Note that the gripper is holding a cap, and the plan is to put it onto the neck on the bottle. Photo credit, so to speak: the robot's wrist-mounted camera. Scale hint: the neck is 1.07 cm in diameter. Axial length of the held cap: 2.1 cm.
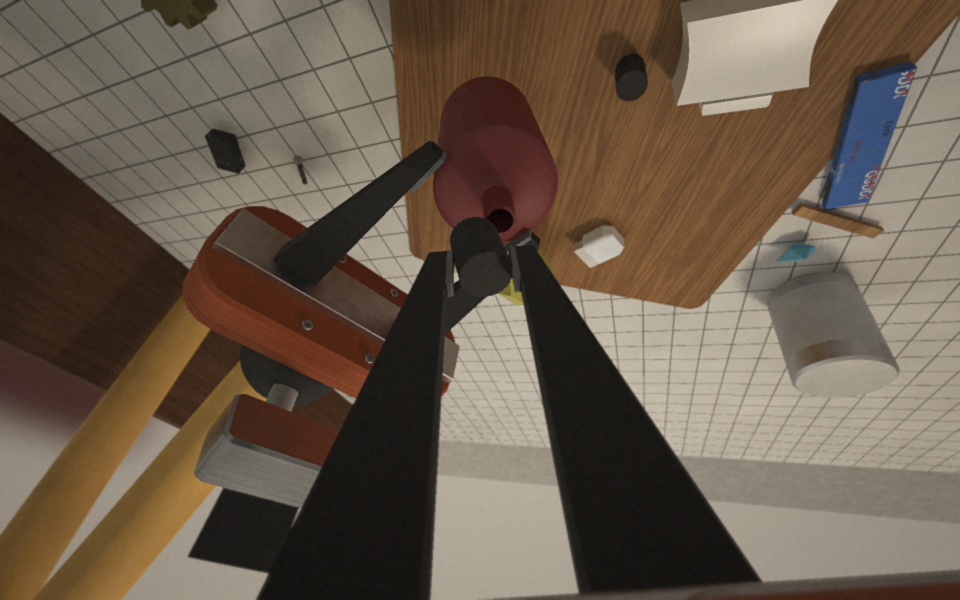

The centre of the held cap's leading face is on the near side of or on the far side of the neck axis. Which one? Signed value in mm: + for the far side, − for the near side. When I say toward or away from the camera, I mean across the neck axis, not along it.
3.4

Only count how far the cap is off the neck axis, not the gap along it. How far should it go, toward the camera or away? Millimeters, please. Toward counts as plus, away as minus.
+3.4 mm

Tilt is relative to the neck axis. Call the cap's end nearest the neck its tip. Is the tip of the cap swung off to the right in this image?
No.

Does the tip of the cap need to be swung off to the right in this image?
Yes.

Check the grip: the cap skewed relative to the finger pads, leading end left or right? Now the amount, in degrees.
9 degrees left

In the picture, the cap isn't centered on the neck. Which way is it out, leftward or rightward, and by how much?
Leftward, 9.1 mm

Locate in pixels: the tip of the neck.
[500, 221]

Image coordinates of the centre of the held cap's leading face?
[473, 238]

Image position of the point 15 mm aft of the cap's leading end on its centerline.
[482, 264]

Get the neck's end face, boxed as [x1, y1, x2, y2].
[483, 206, 516, 235]

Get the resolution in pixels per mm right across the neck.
3.1

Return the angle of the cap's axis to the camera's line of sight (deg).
32

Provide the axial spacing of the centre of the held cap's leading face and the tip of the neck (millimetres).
3.7

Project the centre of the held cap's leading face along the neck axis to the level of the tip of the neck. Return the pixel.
[473, 232]
